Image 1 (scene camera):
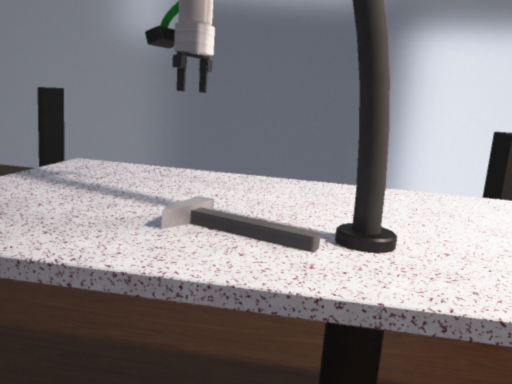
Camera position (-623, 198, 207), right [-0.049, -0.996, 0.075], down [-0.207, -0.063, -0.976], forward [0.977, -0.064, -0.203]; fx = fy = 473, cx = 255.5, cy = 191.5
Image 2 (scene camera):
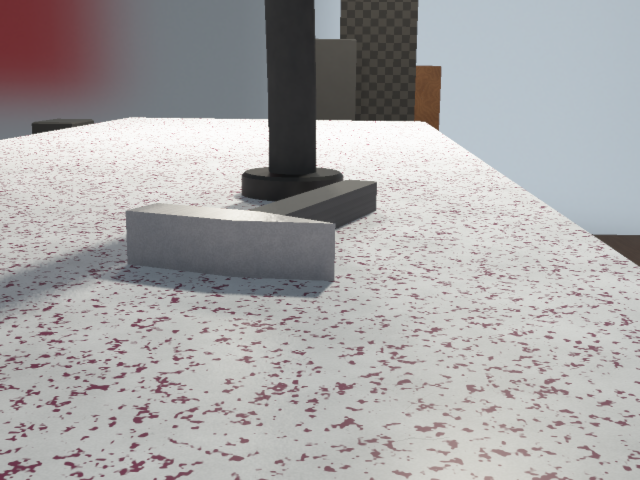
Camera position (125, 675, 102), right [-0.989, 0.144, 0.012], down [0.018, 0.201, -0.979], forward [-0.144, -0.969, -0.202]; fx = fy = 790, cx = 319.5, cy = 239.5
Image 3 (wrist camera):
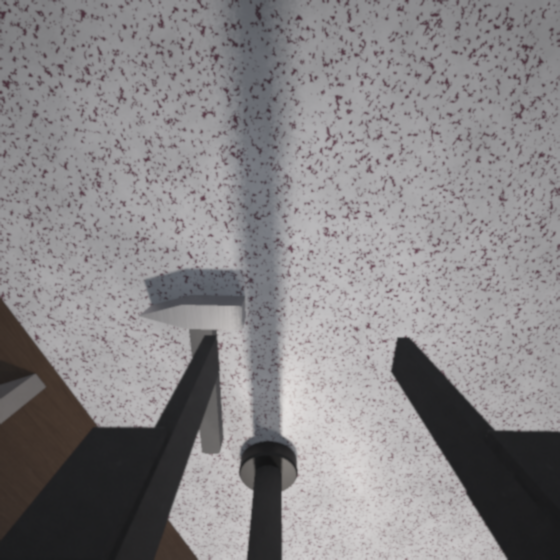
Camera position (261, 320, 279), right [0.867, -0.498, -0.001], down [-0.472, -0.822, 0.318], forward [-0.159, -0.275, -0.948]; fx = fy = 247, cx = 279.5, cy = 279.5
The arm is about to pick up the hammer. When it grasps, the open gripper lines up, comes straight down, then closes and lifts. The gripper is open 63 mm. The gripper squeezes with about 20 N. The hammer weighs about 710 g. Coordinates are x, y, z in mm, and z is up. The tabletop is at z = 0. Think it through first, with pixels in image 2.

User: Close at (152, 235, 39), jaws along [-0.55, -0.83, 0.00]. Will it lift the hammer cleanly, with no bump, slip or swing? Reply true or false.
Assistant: Open fingertips: (117, 198) and (188, 184)
Their height above the table: 39 mm
Way in: clear.
Between the pads: nothing. They close 10 mm short of it.
Answer: false
